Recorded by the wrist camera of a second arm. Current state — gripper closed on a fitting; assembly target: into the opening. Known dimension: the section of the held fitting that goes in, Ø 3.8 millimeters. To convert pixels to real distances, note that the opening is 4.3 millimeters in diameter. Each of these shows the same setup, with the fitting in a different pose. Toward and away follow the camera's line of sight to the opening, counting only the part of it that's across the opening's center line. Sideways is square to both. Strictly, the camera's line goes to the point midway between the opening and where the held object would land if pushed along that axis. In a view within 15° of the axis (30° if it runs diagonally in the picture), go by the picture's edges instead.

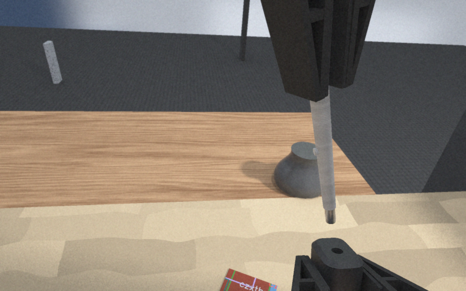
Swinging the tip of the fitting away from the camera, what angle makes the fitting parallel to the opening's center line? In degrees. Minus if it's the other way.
-17

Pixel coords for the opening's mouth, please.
(337, 250)

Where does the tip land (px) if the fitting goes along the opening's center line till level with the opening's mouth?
(328, 248)

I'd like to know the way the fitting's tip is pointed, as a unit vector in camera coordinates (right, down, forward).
[0.21, 0.89, 0.41]

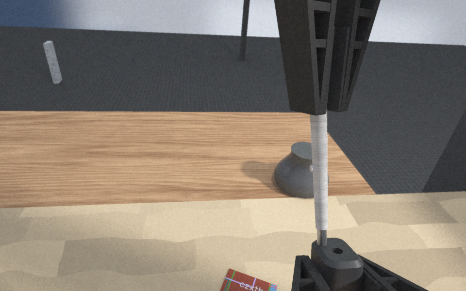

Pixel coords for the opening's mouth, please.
(337, 250)

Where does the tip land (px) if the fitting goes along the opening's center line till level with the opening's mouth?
(322, 246)

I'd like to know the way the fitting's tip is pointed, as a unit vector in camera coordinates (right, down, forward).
[0.08, 0.98, 0.17]

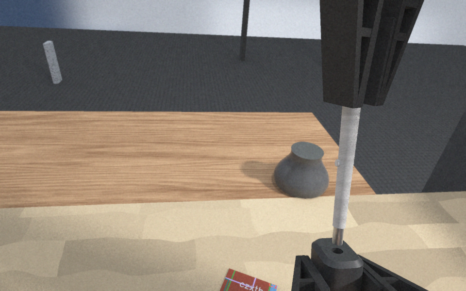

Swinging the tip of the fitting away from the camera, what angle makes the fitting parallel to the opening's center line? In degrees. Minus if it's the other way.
3

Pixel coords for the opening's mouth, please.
(337, 250)

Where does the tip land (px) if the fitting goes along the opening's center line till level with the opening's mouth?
(336, 252)

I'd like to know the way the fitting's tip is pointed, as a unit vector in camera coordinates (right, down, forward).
[-0.05, 0.99, 0.15]

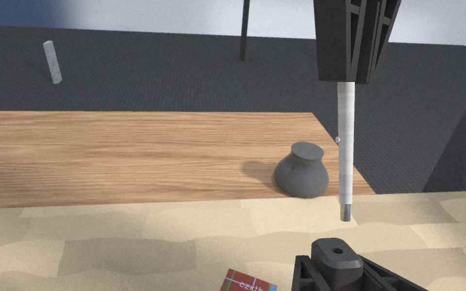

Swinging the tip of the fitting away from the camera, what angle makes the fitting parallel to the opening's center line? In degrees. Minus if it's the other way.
8

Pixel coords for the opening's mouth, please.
(337, 250)

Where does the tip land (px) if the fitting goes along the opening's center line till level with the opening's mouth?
(343, 247)

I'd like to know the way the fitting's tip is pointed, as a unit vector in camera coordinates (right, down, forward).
[0.01, 1.00, 0.04]
